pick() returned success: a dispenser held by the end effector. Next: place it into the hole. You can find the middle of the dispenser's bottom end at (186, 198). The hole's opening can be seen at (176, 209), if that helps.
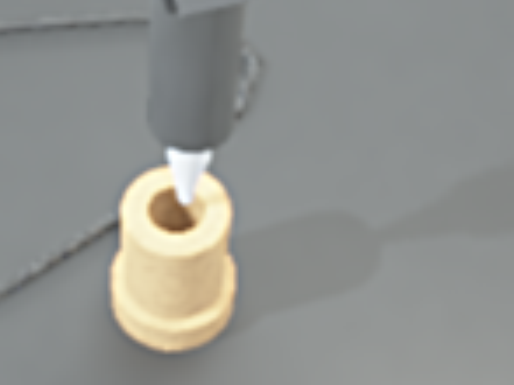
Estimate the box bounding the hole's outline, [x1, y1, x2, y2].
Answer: [146, 185, 206, 234]

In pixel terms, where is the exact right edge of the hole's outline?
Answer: (206, 210)

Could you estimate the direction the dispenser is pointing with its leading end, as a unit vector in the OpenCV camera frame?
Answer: [0.05, 0.51, 0.86]

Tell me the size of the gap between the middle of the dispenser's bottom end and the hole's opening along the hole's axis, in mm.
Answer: 2.5 mm

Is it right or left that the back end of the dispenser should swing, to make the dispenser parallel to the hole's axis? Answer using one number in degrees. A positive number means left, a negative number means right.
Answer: 0

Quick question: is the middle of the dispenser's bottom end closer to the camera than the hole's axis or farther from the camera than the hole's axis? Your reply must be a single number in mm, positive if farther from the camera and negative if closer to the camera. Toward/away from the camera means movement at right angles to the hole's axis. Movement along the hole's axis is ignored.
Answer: 0.6
